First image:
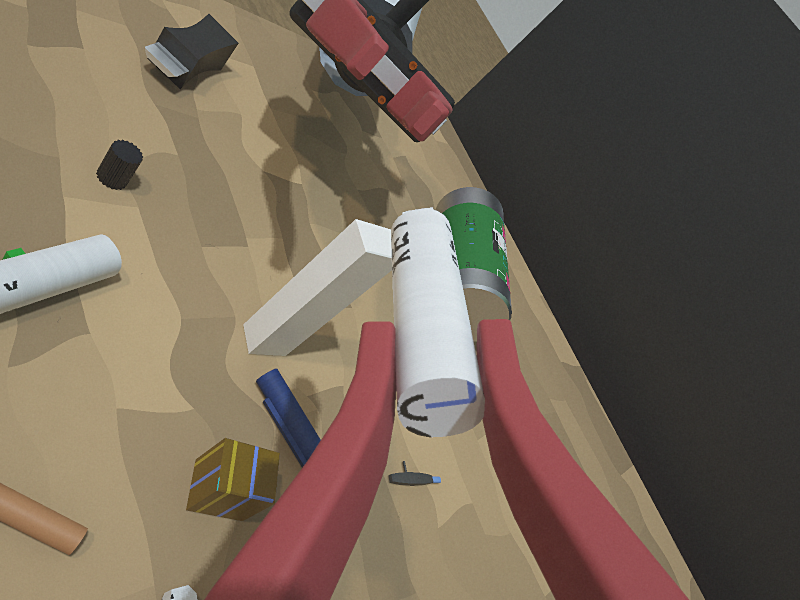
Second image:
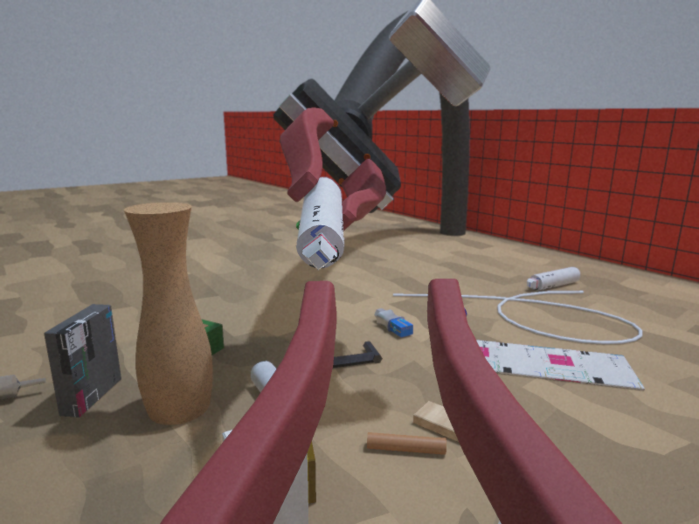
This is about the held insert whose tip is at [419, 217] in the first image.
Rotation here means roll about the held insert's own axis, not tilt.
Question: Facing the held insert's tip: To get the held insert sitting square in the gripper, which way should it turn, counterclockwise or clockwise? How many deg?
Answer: Counterclockwise, 6°

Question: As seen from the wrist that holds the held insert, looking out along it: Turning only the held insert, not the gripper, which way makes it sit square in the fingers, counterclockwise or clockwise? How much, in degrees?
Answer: Clockwise, 6°
